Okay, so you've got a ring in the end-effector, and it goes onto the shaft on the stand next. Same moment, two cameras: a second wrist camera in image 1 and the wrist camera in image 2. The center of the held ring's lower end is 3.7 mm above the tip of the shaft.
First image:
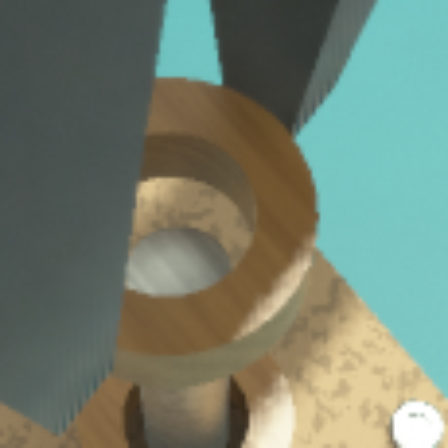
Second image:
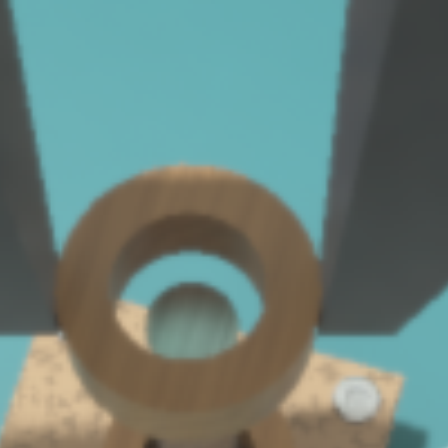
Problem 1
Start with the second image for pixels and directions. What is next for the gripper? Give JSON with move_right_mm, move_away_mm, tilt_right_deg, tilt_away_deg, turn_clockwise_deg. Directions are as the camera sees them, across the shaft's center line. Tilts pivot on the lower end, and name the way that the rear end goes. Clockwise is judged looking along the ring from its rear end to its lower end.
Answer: {"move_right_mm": 0.2, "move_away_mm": 0.9, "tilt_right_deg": 0, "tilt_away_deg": 0, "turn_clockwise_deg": 0}
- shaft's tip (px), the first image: (179, 275)
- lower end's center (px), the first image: (170, 253)
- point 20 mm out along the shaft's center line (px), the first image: (174, 188)
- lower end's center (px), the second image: (189, 321)
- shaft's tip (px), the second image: (191, 326)
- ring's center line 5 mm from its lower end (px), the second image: (188, 303)
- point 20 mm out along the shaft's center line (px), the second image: (187, 247)
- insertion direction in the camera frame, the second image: [0.00, 0.30, 0.95]
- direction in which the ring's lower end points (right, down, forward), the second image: [0.00, 0.30, 0.95]
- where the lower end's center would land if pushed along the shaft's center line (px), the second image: (190, 334)
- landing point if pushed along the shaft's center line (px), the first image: (171, 268)
